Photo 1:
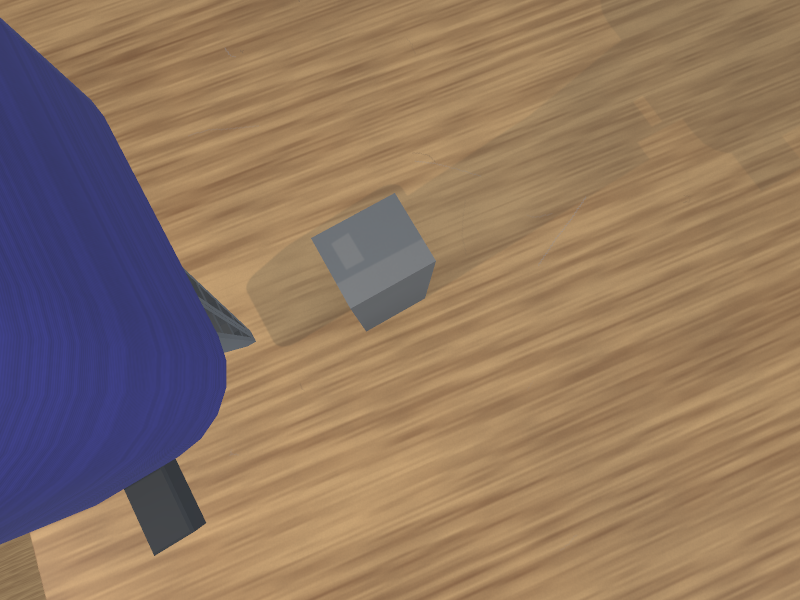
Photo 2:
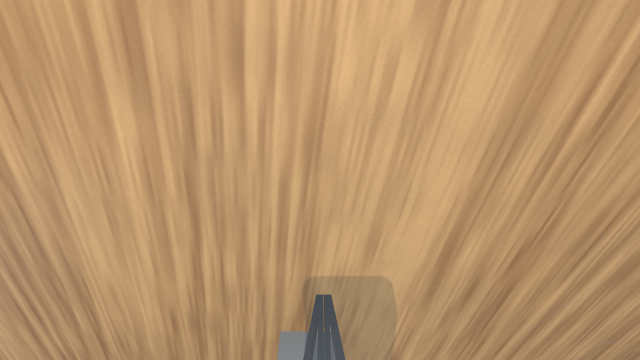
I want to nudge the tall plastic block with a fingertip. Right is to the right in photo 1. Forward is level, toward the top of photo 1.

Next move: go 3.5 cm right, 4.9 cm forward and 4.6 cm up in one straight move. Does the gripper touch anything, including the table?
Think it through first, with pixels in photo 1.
Path of the gripper's tip: [248, 338] to [308, 198]
Height above the table: 1.6 cm to 6.2 cm
Nothing is in the way.
Answer: No.
